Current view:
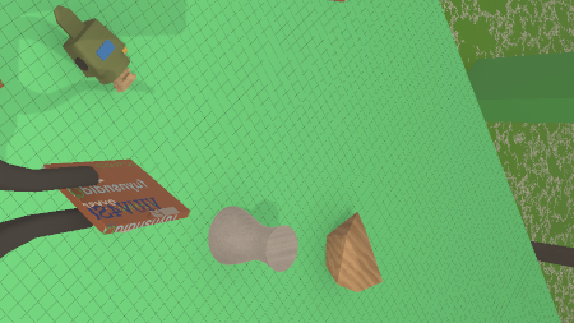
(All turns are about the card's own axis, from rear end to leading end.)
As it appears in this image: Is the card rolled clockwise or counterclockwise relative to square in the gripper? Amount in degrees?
31° clockwise
